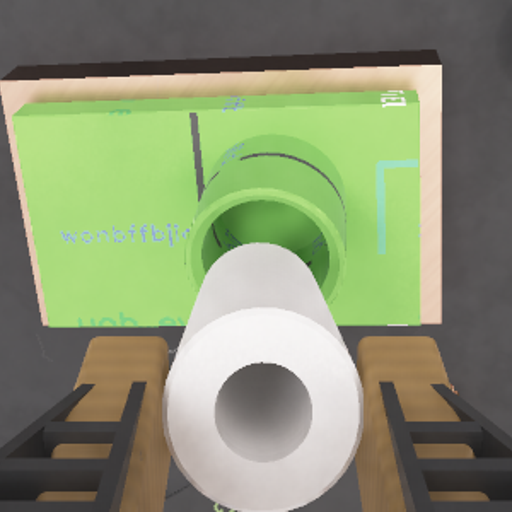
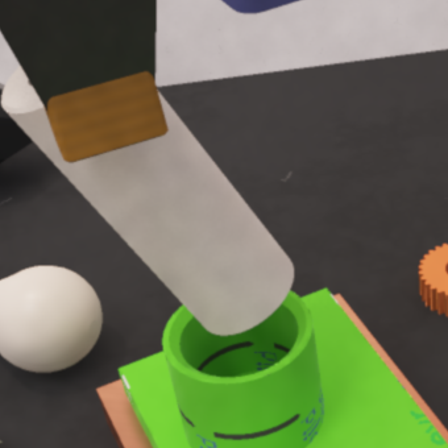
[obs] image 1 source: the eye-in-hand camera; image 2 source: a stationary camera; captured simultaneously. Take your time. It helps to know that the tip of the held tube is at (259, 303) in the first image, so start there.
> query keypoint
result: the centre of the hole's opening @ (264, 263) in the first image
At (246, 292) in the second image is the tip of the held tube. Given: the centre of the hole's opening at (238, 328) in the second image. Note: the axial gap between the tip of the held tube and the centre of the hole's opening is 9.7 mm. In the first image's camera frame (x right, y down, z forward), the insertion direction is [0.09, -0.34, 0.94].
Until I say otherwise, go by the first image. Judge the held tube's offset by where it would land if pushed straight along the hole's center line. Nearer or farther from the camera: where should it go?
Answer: nearer
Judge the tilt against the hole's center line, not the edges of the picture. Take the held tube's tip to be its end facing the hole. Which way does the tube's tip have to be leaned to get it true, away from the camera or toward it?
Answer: Toward
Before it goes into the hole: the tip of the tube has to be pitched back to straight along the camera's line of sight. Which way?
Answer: Toward the lens
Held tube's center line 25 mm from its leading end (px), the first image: (260, 332)
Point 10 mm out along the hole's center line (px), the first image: (259, 289)
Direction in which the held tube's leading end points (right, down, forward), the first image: [-0.01, 0.05, 1.00]
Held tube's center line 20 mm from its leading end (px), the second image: (196, 232)
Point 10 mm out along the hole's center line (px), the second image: (231, 295)
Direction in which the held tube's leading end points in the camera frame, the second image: [0.38, 0.66, 0.65]
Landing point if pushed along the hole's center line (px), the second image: (252, 324)
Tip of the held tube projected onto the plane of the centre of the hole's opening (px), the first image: (263, 277)
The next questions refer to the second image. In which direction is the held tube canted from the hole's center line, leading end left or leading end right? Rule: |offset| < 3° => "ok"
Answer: Right
